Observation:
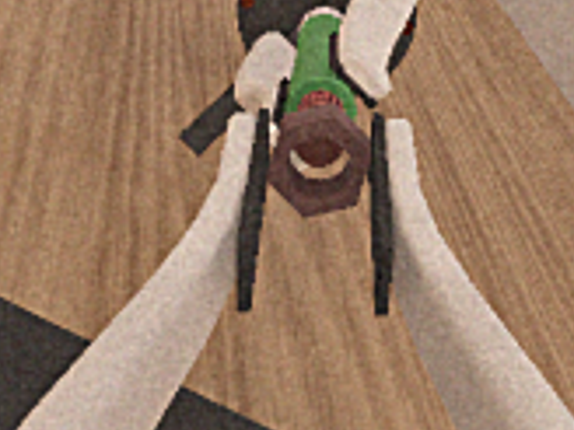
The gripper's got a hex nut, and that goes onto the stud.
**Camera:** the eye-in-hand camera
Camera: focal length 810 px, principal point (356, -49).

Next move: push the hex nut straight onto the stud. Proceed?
Yes. It's lined up and straight, so push it straight on.
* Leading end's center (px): (319, 150)
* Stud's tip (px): (319, 143)
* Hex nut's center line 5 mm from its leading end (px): (319, 160)
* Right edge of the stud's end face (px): (345, 144)
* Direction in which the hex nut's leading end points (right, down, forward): [-0.03, -0.10, 0.99]
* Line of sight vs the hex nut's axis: 20 degrees
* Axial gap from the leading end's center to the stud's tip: 4 mm
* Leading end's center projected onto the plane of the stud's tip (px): (320, 142)
